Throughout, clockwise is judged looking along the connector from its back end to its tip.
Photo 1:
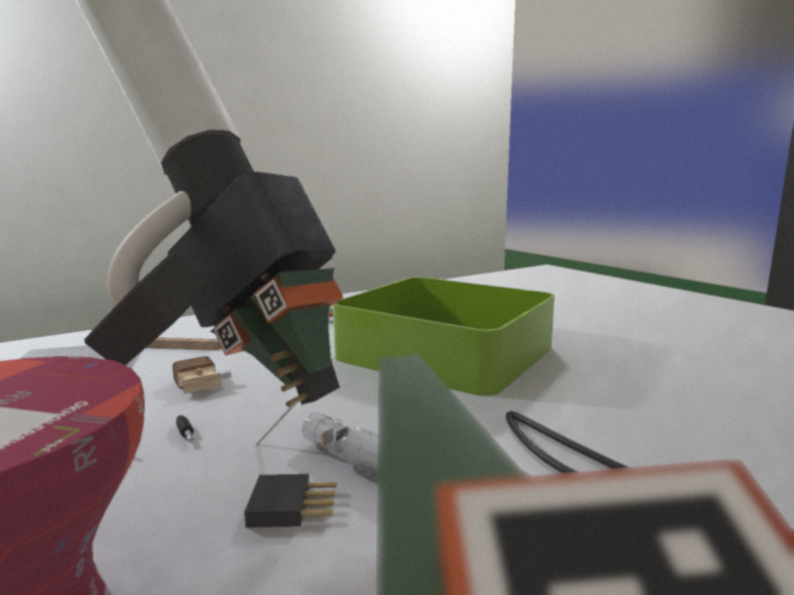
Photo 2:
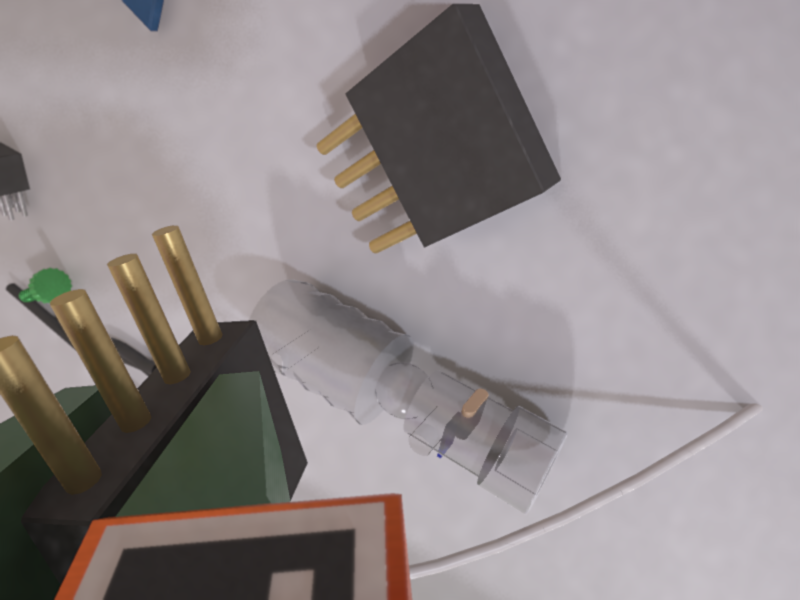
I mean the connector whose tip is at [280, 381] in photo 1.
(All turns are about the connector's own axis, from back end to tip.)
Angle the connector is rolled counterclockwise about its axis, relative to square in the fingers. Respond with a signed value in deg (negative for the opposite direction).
14
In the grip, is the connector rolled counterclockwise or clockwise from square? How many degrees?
14° counterclockwise
